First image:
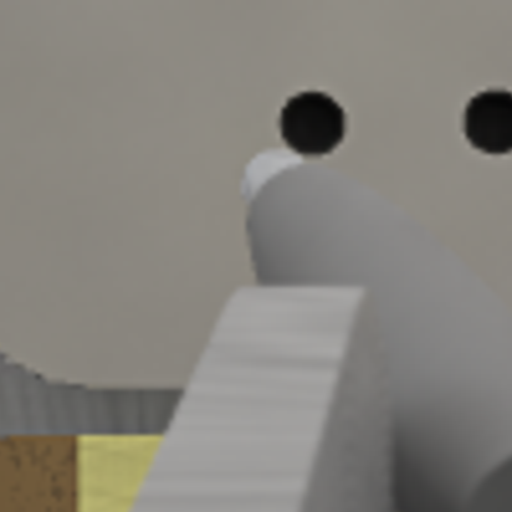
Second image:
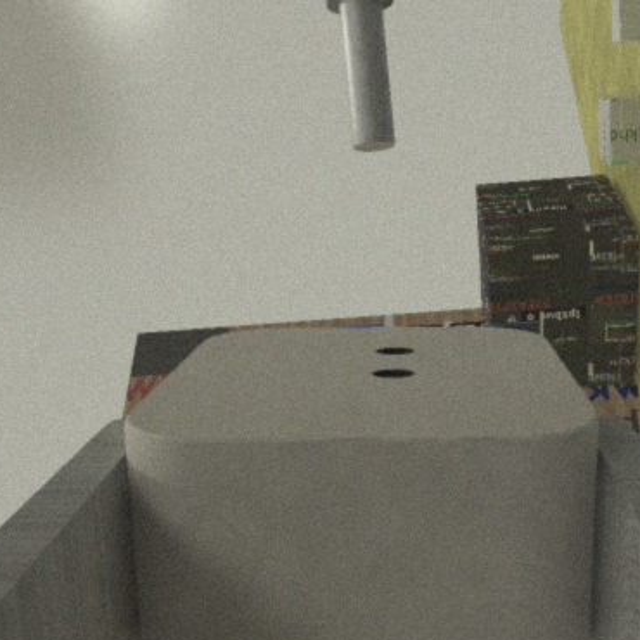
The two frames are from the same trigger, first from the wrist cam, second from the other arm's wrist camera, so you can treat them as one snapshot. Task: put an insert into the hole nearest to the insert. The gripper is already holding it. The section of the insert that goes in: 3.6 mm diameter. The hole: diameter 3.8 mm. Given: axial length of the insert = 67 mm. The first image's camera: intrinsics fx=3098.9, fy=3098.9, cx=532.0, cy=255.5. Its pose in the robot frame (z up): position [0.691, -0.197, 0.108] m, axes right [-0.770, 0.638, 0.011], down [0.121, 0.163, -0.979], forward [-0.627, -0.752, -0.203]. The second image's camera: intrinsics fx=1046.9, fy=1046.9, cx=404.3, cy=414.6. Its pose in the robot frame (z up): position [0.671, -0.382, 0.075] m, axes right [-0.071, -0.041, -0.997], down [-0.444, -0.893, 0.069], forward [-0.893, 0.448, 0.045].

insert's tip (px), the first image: (276, 184)
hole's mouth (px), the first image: (312, 123)
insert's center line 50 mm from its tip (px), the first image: (449, 406)
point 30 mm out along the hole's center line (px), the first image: (253, 270)
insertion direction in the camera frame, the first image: [0.02, -0.27, 0.96]
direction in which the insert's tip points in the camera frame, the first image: [-0.20, -0.18, 0.96]
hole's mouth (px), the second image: (393, 373)
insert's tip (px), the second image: (374, 146)
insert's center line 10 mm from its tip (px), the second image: (362, 26)
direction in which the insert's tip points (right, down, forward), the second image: [0.10, 1.00, 0.03]
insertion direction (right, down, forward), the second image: [0.01, 0.97, 0.25]
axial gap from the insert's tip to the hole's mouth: 19.3 mm
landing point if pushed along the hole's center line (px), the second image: (377, 373)
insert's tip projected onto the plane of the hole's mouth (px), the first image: (312, 99)
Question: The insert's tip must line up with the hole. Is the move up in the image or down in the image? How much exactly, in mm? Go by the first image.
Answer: down, 1.4 mm
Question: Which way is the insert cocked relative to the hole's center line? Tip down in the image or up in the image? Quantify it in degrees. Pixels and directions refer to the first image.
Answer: down, 5°
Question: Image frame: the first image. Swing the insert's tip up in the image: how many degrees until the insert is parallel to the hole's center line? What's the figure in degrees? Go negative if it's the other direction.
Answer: 5
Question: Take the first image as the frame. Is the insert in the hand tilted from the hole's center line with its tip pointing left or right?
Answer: left
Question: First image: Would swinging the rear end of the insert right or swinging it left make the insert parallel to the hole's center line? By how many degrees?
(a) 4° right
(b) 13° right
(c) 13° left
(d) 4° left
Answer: c
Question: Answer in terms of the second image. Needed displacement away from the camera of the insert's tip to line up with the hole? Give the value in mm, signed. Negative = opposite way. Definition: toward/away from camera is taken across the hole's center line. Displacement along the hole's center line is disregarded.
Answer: -0.1
